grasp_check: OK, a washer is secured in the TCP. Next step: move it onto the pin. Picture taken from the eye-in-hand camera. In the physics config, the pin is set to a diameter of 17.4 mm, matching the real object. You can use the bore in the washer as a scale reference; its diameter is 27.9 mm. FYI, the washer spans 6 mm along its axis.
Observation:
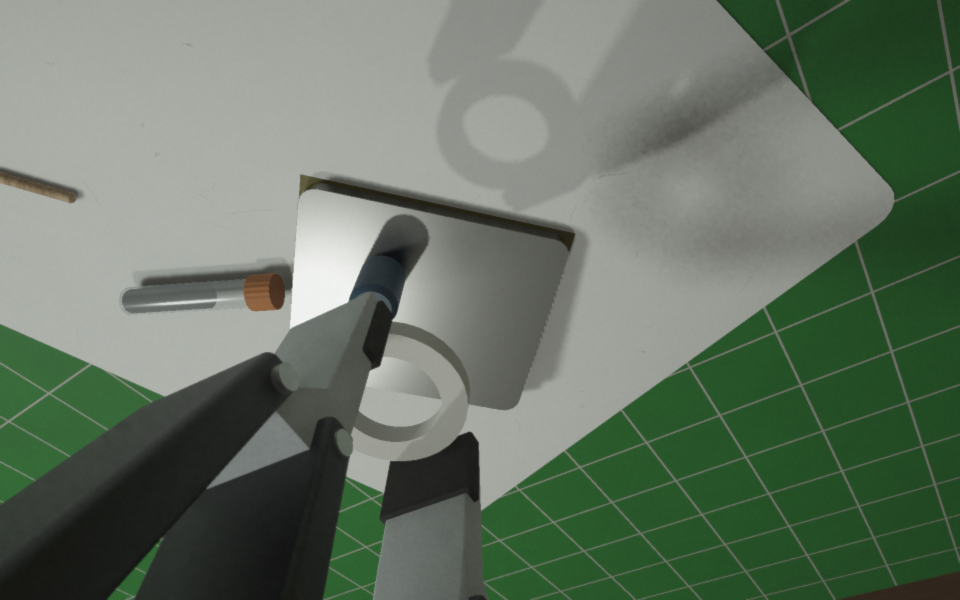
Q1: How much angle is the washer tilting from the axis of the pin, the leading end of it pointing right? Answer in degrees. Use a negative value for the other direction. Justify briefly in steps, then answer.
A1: Leading end at x=394, y=386
10 mm back along its center line: x=385, y=410
If it were straight, that would be at x=388, y=411
The difference has a component of 3.4 px left
At about 3.91 px/mm, that's 3.4 / 3.91 = 0.9 mm
Its rear end leans asin(0.9 / 10) = 5° that way, so its leading end points right
Answer: 5
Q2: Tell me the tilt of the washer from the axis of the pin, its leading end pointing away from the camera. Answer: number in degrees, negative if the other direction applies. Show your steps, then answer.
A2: If it were straight, the washer would be seen about 40° from end-on
It's seen about 39° from end-on
Its rear end leans 40 - 39 = 1° closer to the camera, so its leading end points farther from the camera
Answer: 1
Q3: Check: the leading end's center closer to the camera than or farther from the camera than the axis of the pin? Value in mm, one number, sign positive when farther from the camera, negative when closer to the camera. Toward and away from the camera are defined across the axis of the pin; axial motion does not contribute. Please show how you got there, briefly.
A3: Leading end at x=394, y=386, pin at x=372, y=308
Gap along the axis ≈ 43.8 mm
Pushed straight on, it lands at x=411, y=304
Its miss has a component of 13.4 px closer to the camera
Scale that way ≈ 2.47 px/mm
Offset = 13.4 / 2.47 = 5.4 mm
Answer: -5.4
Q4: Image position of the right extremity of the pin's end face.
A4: x=391, y=313
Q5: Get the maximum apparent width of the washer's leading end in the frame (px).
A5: 153 px
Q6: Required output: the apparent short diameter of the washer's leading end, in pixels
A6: 121 px
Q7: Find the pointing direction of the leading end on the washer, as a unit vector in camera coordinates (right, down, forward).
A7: [0.08, -0.46, 0.88]
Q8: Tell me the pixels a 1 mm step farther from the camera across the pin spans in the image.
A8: 2.5
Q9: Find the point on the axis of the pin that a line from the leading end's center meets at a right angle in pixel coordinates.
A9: x=345, y=390
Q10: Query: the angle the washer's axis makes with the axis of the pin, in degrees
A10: 5°
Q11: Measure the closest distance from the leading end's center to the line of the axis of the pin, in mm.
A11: 13.6 mm
